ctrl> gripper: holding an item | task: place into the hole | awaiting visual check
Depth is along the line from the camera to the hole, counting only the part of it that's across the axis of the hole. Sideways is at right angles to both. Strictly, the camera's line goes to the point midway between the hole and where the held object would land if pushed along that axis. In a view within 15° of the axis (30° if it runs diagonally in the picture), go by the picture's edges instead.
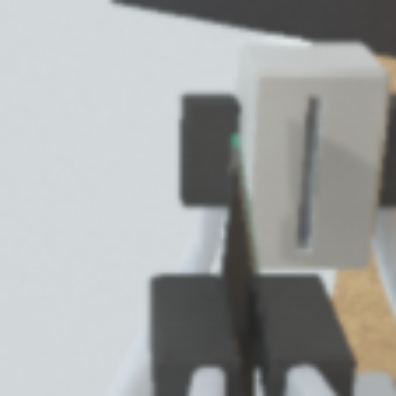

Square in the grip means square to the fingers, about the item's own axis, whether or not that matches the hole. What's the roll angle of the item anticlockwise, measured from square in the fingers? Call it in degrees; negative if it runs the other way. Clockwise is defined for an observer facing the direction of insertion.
11.0
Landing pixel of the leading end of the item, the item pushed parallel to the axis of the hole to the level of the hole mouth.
(238, 177)
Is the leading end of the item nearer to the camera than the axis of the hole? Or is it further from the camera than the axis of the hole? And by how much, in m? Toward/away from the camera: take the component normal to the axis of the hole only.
Nearer, 0.0047 m
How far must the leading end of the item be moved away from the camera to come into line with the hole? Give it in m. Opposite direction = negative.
0.0047
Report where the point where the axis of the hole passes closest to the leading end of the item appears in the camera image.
(325, 210)
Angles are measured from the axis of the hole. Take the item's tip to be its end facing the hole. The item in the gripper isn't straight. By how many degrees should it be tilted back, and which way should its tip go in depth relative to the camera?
2.9°, tip away from the camera
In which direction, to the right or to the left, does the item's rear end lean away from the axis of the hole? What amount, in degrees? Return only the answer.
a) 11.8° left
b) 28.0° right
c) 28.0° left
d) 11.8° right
a
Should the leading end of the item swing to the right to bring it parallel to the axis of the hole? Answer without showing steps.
No
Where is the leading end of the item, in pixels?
(248, 210)
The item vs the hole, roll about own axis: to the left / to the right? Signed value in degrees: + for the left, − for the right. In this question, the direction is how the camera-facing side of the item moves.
10.4
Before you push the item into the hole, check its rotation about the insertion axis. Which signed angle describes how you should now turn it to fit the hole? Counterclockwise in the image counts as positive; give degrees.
-10.4°
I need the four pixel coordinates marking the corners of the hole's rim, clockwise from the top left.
(308, 97), (322, 97), (310, 251), (297, 251)
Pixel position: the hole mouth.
(309, 176)
